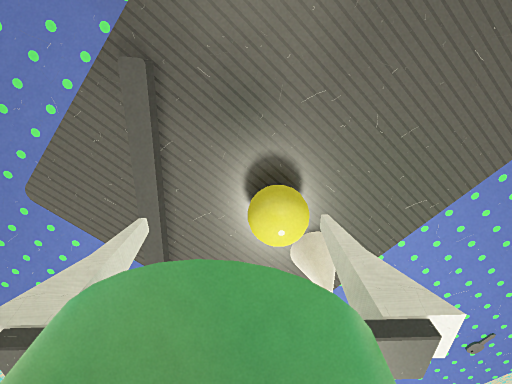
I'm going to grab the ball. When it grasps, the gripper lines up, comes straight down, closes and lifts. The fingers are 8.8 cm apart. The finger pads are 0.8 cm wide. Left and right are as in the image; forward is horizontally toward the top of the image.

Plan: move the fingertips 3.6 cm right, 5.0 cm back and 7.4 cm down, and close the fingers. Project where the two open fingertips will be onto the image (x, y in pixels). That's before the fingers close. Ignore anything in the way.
(232, 226) and (333, 224)

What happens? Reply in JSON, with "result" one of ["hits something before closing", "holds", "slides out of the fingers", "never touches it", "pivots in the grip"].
{"result": "slides out of the fingers"}

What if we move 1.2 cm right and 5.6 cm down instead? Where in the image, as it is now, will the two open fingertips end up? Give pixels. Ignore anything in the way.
(194, 181) and (317, 178)

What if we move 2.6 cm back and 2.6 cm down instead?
(170, 236) and (305, 233)

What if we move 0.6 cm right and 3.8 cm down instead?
(178, 192) and (314, 189)

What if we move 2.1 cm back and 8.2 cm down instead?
(189, 191) and (293, 189)

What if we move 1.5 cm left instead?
(117, 224) and (290, 221)

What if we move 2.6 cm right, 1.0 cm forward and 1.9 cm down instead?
(203, 189) and (360, 186)

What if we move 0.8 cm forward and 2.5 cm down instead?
(162, 189) and (311, 186)

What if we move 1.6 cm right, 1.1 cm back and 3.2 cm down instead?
(195, 211) and (331, 209)
